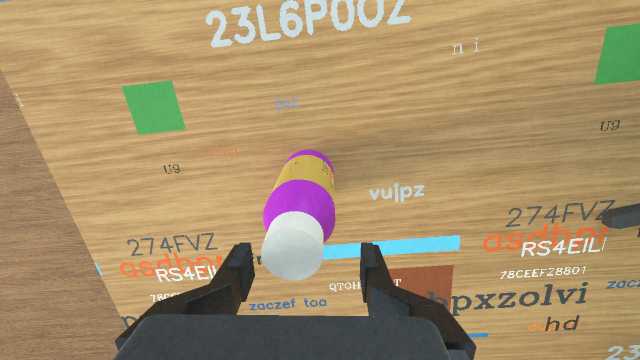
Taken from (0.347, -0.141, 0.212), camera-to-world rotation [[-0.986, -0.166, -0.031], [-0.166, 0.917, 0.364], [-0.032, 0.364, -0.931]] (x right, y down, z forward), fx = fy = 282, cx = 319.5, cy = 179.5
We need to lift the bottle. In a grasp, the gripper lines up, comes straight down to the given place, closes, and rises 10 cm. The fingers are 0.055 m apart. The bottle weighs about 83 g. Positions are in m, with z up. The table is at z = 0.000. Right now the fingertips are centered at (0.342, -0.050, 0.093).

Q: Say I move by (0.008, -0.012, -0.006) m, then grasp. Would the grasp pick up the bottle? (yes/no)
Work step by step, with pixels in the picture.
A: Open fingertips: (242, 231) and (349, 231)
Their height above the table: 0.087 m
Way in: clear.
The fingers overlap it by 0.020 m from their tips.
Width at the pads: 0.028 m
Once gripped, the pads press on it about 10° from head-on.
Weight: about 83 g
Center of mass: (303, 199), 0.000 m horizontally from the middle of where it's gripped
The pads can hold that.
Answer: yes
